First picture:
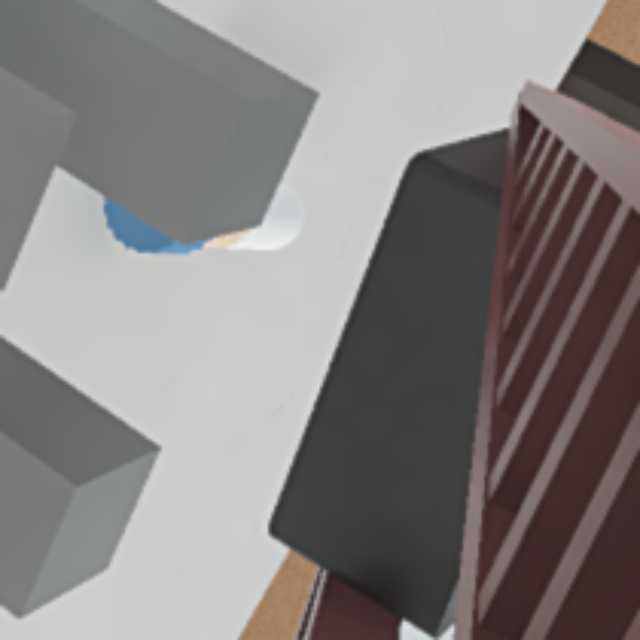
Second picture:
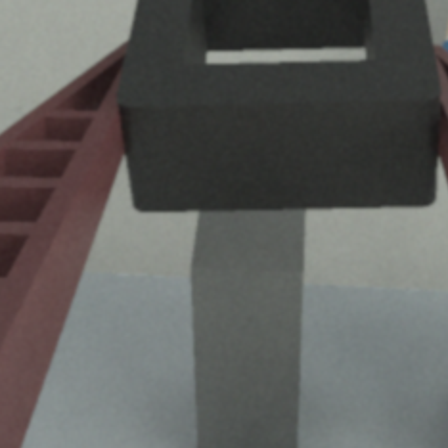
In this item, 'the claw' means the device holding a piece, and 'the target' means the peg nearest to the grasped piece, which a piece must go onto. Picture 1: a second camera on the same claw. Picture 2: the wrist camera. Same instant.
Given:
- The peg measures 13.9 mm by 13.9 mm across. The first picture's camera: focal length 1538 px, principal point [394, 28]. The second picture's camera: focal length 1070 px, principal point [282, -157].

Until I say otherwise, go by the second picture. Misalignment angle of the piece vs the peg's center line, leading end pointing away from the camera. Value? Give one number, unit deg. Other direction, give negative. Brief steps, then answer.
Leading end at [285, 104]
10 mm back along its center line: [281, 40]
If it were straight, that would be at [286, 40]
The difference has a component of 0.1 px closer to the camera
At about 5.45 px/mm, that's 0.1 / 5.45 = 0.0 mm
Its rear end leans asin(0.0 / 10) = 0° that way
=> 0

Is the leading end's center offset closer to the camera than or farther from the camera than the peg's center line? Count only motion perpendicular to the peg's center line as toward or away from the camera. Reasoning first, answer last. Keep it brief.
The second picture: leading end at [285, 104], peg at [251, 225]
The first picture: leading end at [420, 307], peg at [254, 166]
Let g be the gap along the axis, d the offset away from the second picture's camera, and s the offset to the right in the second picture
s ≈ 4.1 mm
In the second picture it looks 13.8 mm out along the axis: 0.67 g + 0.75 d - 0.02 s = 13.8
In the first picture it looks 18.3 mm out along the axis: 0.92 g + 0.36 d + 0.14 s = 18.3
Solving: g = 18.5 mm, d = 2.0 mm
=> Farther

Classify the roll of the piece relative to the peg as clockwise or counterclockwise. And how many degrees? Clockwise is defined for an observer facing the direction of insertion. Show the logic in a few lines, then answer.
Across its leading end, its midline runs from [149, 108] to [422, 101]
Matched to the peg, that would run from [149, 104] to [422, 105]
So it's rolled about 2° counterclockwise
=> Counterclockwise, 2 deg

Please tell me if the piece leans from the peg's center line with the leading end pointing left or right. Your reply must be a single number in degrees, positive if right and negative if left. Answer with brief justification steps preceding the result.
Leading end at [285, 104]
10 mm back along its center line: [281, 40]
If it were straight, that would be at [286, 40]
The difference has a component of 4.6 px left
At about 8.51 px/mm, that's 4.6 / 8.51 = 0.5 mm
Its rear end leans asin(0.5 / 10) = 3° that way, so its leading end points right
=> 3
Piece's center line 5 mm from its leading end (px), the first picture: [470, 334]
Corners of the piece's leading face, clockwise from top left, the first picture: [409, 151], [553, 113], [428, 425], [260, 540]
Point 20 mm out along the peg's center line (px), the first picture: [444, 280]
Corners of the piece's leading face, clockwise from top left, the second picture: [163, 22], [409, 16], [438, 209], [130, 215]
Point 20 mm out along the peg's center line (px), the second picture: [251, 107]
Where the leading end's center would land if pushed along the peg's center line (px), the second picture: [283, 212]
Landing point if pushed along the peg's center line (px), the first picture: [249, 203]

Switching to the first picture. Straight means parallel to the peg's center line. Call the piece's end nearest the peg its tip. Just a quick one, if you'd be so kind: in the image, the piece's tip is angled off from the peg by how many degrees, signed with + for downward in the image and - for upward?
+3°
